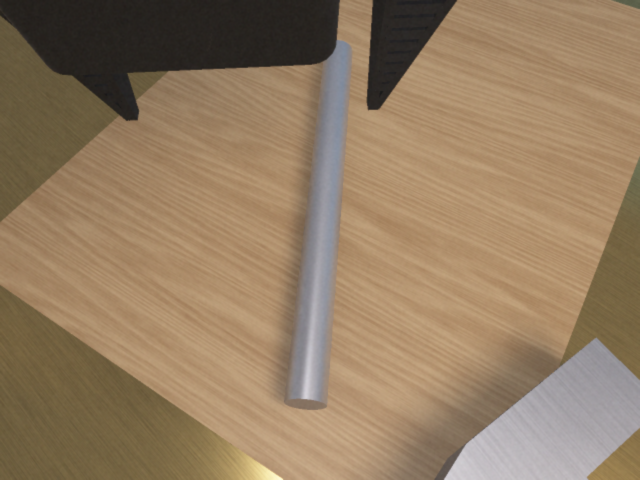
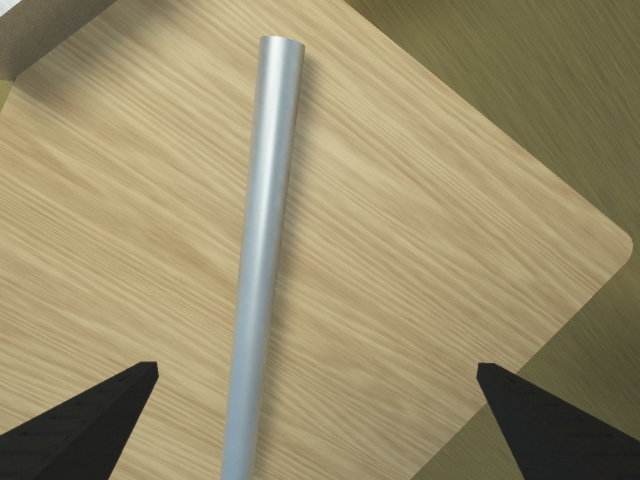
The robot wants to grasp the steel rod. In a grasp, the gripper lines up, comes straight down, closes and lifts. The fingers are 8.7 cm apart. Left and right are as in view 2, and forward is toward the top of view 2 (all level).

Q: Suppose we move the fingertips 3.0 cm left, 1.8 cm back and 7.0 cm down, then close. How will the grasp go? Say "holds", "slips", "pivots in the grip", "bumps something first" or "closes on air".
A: holds

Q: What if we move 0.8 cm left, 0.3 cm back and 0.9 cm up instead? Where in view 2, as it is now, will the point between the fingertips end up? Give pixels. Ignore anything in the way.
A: (284, 404)
